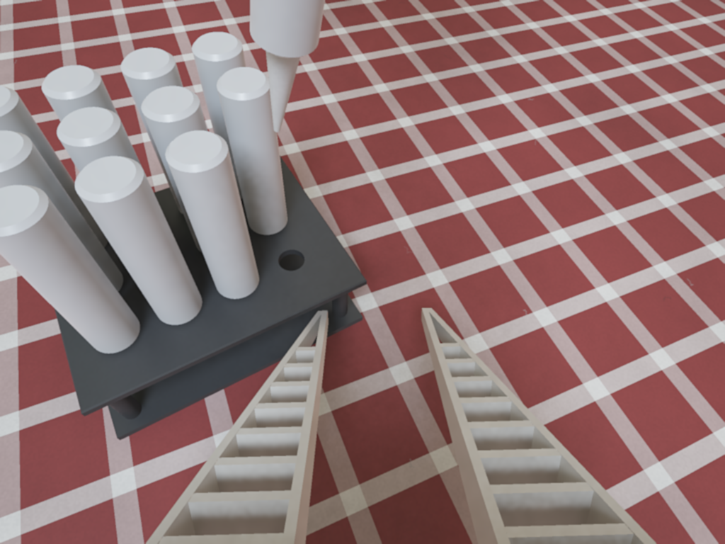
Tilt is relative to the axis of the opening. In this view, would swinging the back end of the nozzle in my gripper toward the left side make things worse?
No
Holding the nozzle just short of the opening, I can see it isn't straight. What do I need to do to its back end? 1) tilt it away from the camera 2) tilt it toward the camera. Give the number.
1
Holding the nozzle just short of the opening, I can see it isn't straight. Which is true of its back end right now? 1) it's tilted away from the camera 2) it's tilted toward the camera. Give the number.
2
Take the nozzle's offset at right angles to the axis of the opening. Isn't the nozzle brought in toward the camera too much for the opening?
No
